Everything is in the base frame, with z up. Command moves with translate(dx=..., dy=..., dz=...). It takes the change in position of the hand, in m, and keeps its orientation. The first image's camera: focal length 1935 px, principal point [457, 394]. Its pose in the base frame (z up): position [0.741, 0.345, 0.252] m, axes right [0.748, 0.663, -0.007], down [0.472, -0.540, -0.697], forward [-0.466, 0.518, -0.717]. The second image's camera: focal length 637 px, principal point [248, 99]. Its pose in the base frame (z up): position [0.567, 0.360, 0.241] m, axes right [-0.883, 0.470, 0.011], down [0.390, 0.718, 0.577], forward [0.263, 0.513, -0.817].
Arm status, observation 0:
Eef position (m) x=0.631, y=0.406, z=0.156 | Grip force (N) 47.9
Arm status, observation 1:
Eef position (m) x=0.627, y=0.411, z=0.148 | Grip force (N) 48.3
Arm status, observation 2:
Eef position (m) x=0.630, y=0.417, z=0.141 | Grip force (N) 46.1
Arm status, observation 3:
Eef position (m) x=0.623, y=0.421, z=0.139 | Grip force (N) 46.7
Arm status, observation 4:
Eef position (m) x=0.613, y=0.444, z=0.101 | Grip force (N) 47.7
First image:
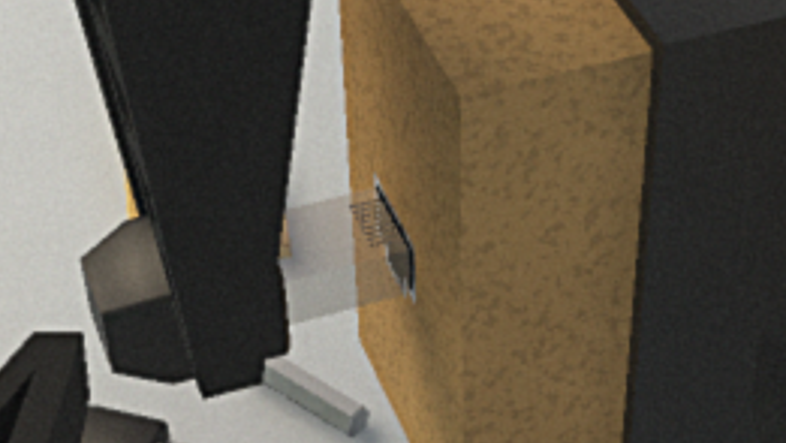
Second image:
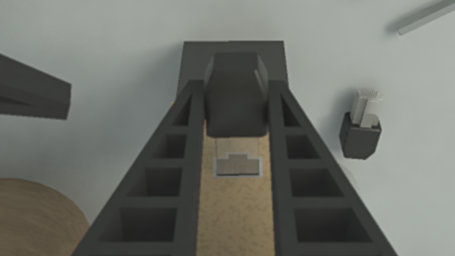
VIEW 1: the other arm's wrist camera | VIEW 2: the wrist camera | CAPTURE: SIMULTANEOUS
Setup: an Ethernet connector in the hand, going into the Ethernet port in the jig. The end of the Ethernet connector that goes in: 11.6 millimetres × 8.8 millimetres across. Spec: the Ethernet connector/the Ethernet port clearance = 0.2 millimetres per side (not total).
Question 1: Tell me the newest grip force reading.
47.7 N
